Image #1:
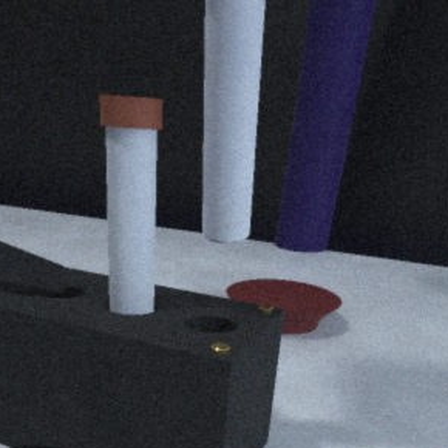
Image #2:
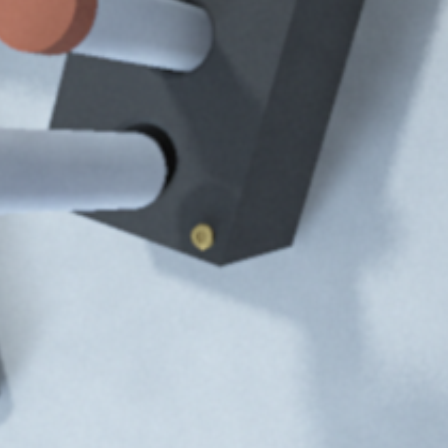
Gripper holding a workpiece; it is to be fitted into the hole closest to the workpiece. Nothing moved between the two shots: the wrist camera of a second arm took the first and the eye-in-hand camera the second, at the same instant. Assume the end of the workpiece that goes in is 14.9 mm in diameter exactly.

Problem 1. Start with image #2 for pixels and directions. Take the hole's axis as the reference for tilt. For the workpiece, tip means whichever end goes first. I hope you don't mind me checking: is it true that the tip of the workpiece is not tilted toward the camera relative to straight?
No

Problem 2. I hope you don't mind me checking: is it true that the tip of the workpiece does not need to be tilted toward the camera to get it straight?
Yes

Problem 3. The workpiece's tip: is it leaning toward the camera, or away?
toward

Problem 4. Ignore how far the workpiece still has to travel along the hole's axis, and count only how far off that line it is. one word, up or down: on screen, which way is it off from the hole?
down

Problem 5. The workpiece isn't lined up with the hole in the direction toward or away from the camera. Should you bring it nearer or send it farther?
Farther
